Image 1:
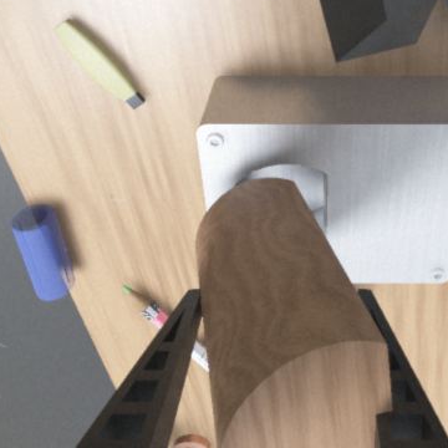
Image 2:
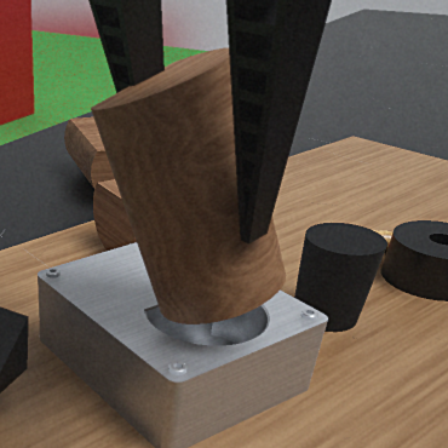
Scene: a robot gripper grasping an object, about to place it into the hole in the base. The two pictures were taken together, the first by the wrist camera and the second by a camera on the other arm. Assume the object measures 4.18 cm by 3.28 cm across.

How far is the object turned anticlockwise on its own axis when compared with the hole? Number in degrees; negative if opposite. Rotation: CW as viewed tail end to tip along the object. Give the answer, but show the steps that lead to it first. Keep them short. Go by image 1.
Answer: Across its tip, its midline runs from [211, 253] to [314, 226]
Matched to the hole, that would run from [210, 249] to [314, 230]
So it's rolled about 4° anticlockwise
So: 4
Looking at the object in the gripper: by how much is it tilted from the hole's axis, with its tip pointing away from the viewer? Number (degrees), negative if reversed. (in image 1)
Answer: 16
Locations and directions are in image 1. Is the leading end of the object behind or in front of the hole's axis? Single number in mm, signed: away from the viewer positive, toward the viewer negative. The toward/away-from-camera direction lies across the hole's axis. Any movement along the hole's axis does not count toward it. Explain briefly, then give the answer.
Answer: Image 1: tip at [263, 239], hole at [288, 215]
Image 2: tip at [220, 289], hole at [206, 311]
Let g be the gap along the axis, d the offset away from image 1's camera, and s the offset to the right in image 1
s ≈ -7.4 mm
In image 1 it looks 7.5 mm out along the axis: 0.7 g + 0.71 d + 0.02 s = 7.5
In image 2 it looks 3.7 mm across the axis (right is positive): 0.75 d - 0.66 s = 3.7
Solving: g = 12.5 mm, d = -1.6 mm
So: -1.6
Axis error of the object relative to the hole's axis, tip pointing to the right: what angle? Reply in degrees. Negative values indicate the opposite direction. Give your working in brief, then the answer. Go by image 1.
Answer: Tip at [263, 239]
50 mm back along its center line: [306, 361]
If it were straight, that would be at [245, 410]
The difference has a component of 56.1 px to the right
At about 4.51 px/mm, that's 56.1 / 4.51 = 12.4 mm
Its tail end leans asin(12.4 / 50) = 14° that way, so its tip points to the left
So: -14
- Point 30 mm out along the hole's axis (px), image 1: [284, 292]
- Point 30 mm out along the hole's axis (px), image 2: [217, 232]
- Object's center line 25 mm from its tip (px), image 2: [200, 221]
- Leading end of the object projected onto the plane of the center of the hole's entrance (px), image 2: [215, 322]
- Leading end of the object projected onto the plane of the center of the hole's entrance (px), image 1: [266, 210]
